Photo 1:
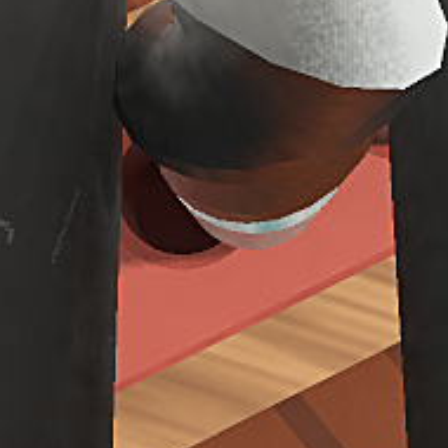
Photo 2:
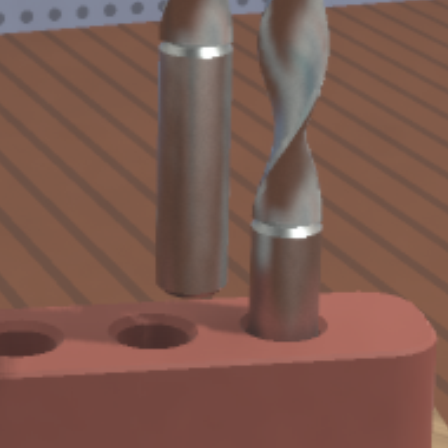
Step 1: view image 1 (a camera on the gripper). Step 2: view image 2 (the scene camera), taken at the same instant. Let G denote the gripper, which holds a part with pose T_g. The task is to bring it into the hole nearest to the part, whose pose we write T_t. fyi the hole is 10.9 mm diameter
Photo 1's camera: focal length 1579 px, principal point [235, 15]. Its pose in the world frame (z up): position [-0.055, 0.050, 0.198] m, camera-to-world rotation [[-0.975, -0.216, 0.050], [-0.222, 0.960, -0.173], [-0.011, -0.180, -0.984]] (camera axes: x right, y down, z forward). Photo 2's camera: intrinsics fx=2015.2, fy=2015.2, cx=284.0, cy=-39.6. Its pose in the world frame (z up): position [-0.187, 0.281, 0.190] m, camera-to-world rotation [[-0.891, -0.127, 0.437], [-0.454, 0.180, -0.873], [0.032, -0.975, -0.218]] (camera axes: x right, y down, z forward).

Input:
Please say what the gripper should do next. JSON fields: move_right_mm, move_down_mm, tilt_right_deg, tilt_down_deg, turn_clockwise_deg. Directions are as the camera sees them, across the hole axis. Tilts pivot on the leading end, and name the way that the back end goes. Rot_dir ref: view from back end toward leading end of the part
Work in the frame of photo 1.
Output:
{"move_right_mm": -5.7, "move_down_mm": -0.1, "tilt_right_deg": 0, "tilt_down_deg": -1, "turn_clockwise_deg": 0}
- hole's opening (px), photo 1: [182, 185]
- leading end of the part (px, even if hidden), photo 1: [254, 179]
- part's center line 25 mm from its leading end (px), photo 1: [254, 150]
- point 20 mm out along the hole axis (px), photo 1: [169, 163]
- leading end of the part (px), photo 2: [191, 287]
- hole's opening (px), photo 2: [152, 331]
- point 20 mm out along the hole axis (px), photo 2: [155, 201]
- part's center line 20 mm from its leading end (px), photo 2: [193, 156]
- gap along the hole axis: 7.6 mm
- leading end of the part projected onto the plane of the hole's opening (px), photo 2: [189, 336]
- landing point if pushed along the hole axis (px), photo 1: [254, 187]
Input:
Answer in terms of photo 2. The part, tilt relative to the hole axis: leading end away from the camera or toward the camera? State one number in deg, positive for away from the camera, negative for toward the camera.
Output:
0
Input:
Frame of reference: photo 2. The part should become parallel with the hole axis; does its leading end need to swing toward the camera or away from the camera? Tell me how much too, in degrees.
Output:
0 deg
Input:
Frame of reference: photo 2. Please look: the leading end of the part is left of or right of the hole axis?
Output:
right
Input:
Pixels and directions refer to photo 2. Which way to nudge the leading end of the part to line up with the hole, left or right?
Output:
left
